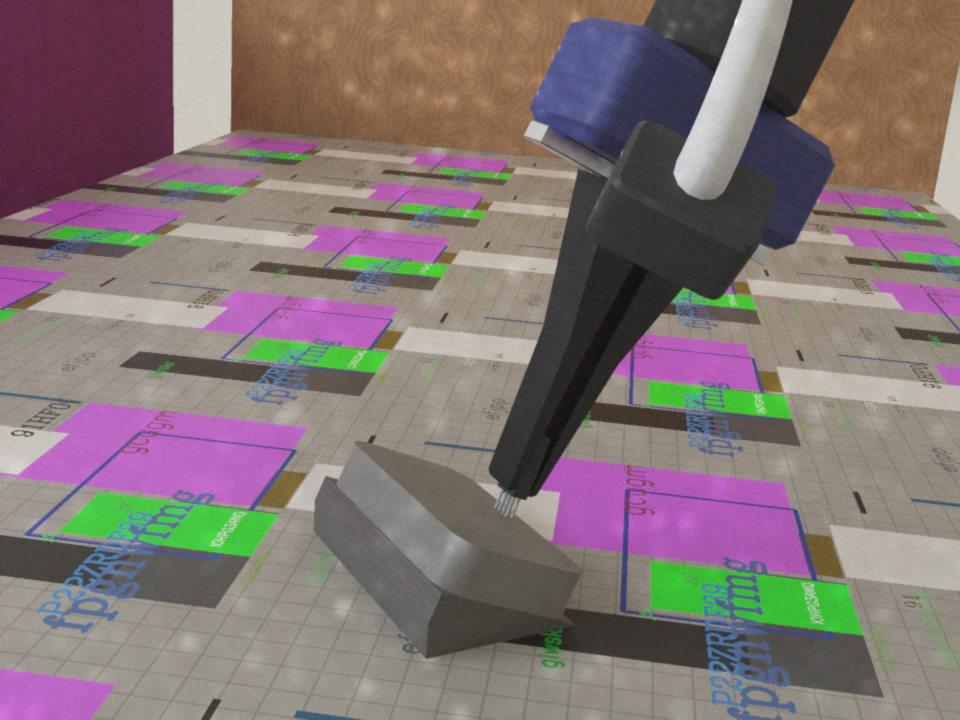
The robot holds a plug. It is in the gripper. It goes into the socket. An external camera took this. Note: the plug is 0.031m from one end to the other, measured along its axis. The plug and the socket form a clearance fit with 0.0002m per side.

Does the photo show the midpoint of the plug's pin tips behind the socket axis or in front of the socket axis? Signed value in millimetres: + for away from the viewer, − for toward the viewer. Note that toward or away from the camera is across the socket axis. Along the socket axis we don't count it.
4.9
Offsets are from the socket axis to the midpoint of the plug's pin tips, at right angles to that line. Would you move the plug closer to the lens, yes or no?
Yes
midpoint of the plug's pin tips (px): (503, 513)
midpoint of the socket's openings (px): (484, 513)
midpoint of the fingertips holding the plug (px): (510, 485)
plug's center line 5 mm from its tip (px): (508, 500)
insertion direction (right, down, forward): [-0.41, 0.91, 0.10]
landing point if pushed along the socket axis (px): (501, 517)
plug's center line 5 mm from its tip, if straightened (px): (509, 500)
